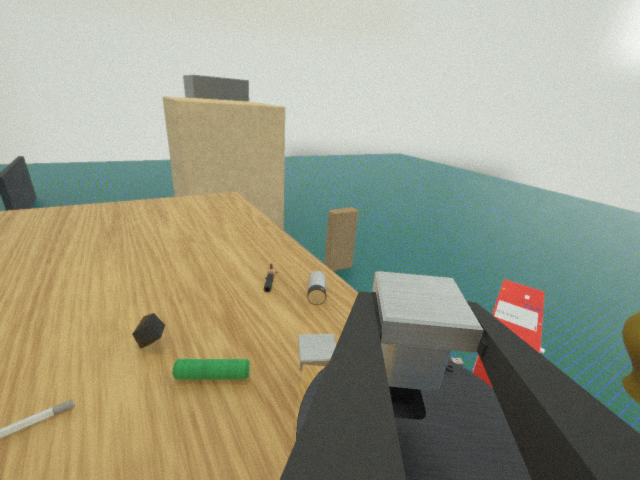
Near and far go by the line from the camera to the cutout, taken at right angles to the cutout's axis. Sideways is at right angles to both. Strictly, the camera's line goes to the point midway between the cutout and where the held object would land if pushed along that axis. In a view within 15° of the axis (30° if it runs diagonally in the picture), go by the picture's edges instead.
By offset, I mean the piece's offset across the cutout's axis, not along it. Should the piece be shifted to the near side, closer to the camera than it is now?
No

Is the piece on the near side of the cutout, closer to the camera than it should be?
Yes

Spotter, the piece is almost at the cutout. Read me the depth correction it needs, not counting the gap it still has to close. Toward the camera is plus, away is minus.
-6.8 mm

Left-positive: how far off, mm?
-2.2 mm
